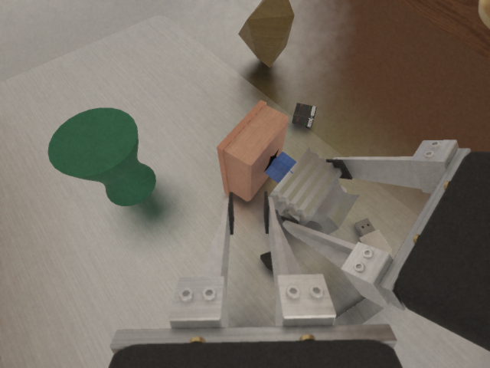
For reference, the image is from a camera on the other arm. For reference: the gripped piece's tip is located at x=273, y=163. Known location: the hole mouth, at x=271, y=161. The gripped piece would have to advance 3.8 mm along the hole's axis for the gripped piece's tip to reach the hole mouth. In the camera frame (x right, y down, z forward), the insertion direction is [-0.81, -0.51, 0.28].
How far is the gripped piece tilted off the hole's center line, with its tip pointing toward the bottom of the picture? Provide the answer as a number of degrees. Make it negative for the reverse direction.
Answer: -7
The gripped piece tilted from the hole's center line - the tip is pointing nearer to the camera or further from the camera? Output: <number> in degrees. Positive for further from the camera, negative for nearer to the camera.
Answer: -6
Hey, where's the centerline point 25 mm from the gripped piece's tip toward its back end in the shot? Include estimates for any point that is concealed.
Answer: x=298, y=182
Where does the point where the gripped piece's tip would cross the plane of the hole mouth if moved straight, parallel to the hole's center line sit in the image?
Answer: x=269, y=160
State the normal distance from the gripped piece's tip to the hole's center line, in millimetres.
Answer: 9.5
